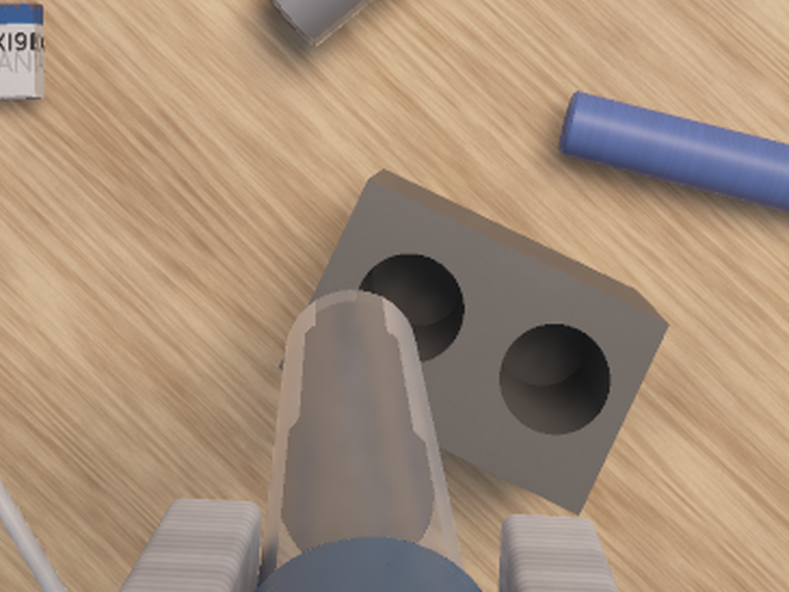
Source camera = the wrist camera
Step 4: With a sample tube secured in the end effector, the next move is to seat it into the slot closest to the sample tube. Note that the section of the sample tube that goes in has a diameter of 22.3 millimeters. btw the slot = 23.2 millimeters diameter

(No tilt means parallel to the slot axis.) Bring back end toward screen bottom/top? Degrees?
Toward screen top, 8°
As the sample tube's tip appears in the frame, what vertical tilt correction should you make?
Tip tilted down
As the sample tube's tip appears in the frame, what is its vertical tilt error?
Tip tilted up
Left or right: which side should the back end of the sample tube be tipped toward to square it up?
Left
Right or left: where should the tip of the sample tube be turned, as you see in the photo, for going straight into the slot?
right
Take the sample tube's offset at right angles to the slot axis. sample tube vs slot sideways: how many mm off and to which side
7.7 mm, left
